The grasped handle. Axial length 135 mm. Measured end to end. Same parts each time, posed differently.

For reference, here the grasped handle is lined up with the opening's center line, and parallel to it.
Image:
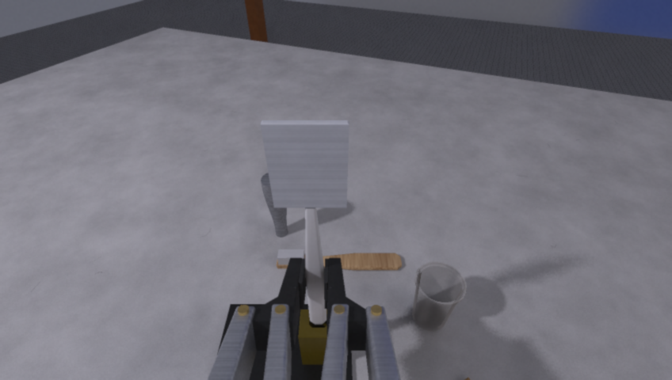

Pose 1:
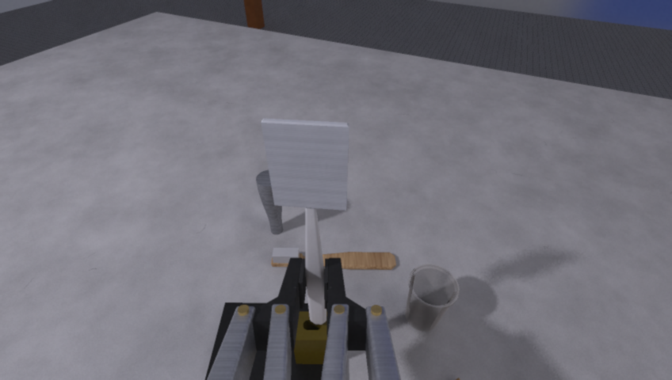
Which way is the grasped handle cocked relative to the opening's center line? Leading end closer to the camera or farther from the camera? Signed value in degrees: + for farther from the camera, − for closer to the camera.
-2.3

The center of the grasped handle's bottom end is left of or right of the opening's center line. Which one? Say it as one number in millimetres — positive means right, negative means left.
4

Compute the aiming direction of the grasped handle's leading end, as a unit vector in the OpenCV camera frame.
[0.00, 0.76, 0.65]
